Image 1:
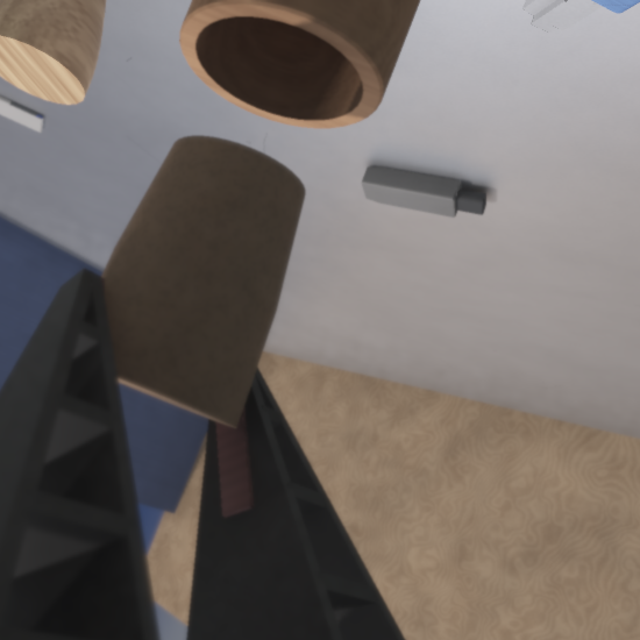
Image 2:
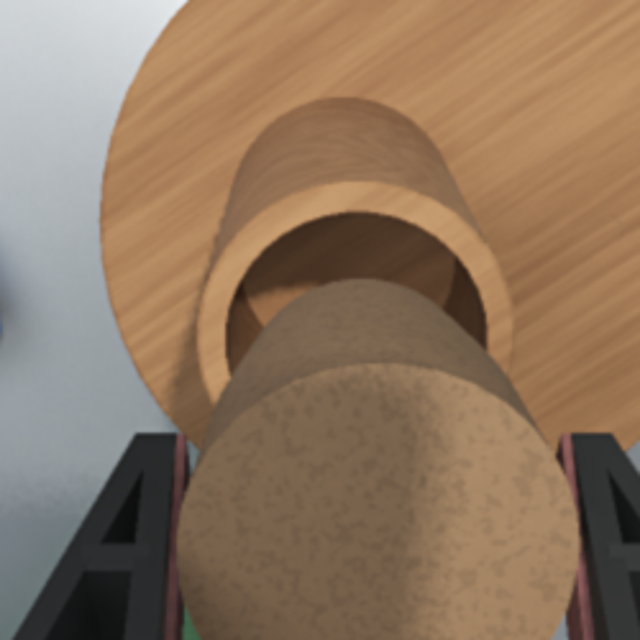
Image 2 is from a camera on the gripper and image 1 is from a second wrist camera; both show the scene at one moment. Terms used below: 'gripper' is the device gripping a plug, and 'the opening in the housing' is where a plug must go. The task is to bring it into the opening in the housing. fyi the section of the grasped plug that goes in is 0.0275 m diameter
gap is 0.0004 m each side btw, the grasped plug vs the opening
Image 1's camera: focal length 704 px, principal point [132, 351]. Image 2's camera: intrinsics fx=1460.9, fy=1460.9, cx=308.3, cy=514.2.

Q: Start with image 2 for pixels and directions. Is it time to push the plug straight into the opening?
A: Yes. It's lined up and straight, so guide it straight in.
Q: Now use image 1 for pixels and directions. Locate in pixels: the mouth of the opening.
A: [276, 73]
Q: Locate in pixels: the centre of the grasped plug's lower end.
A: [237, 172]
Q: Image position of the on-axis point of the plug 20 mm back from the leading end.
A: [191, 286]
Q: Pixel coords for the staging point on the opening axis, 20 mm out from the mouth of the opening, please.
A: [232, 185]
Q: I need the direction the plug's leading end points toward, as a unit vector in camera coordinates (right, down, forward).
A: [0.38, -0.92, 0.07]
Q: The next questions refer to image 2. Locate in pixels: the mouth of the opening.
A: [356, 343]
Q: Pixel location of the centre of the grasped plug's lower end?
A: [360, 394]
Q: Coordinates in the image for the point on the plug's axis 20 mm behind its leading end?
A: [368, 467]
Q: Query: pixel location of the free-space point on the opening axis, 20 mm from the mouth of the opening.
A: [362, 402]
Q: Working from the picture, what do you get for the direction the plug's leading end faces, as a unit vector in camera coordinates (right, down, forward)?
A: [0.00, -0.38, 0.92]
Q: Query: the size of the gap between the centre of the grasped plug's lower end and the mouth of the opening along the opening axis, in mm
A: 18
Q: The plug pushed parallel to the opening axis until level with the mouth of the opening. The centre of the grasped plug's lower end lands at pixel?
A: [354, 342]
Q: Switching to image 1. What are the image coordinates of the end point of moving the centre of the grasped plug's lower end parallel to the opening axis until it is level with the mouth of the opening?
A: [277, 74]
